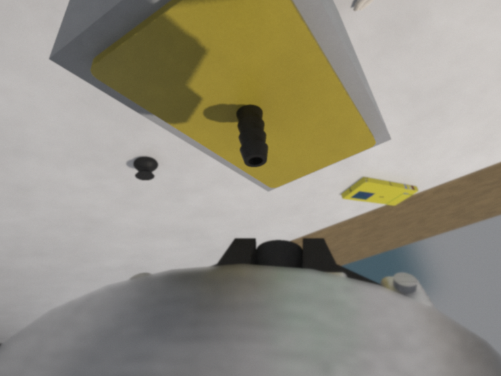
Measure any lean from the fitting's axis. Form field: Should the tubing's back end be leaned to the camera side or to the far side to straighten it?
The back end should be leaned 7° to the far side.

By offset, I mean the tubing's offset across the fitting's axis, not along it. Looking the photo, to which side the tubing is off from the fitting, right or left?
Right

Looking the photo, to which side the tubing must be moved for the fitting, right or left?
Left

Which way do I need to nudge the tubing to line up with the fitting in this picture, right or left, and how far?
Left, 3 mm

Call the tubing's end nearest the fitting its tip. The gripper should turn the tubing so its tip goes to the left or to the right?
So the tip goes to the left.

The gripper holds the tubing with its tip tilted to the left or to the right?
The tip is tilted to the right.
